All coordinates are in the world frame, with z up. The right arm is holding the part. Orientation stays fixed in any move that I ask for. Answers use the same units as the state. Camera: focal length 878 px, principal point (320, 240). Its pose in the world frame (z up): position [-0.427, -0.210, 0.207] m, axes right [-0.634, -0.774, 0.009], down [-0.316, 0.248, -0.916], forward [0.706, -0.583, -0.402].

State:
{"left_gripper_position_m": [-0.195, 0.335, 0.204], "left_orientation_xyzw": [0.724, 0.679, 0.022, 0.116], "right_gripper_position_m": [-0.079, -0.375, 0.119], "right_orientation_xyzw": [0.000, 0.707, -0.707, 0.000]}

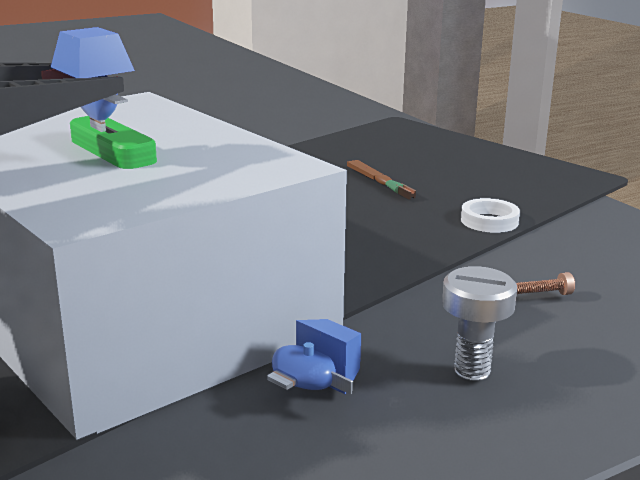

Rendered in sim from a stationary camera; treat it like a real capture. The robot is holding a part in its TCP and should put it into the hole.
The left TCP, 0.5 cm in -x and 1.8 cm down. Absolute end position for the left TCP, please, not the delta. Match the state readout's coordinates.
[-0.200, 0.335, 0.186]
